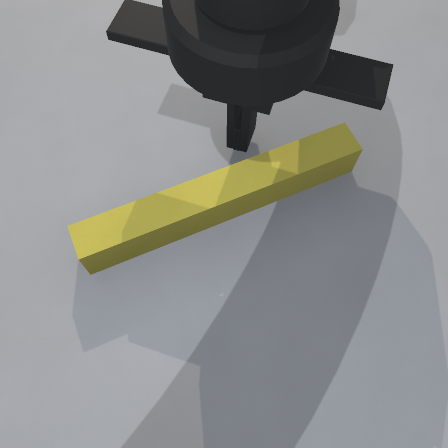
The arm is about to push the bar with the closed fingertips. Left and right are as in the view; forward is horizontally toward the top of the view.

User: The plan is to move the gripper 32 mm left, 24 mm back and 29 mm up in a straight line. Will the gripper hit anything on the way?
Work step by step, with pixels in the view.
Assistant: Path of the gripper's tip: [240, 137] to [183, 143]
Height above the table: 5 mm to 34 mm
Nothing is in the way.
Answer: No.
